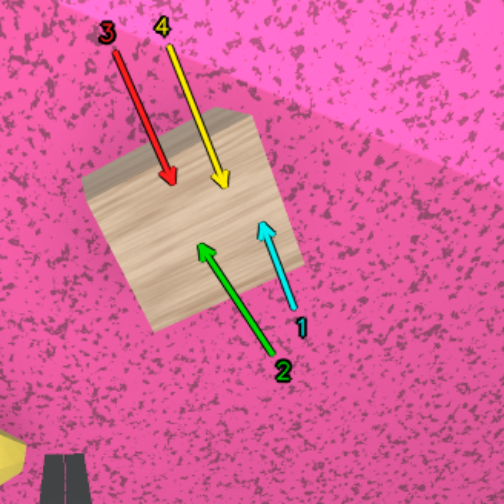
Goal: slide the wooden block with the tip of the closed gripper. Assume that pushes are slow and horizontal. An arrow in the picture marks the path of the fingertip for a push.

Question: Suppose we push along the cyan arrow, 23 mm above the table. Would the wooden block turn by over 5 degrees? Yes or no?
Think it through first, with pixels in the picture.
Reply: The push goes from (293, 308) to (262, 224).
In the picture, it goes mostly up.
The center of mass is at (184, 218). Projected to the push's height, it's at (190, 224).
The push's line passes right of the center of mass.
Pushing up, right of the center of mass, turns it counterclockwise.
Answer: Yes
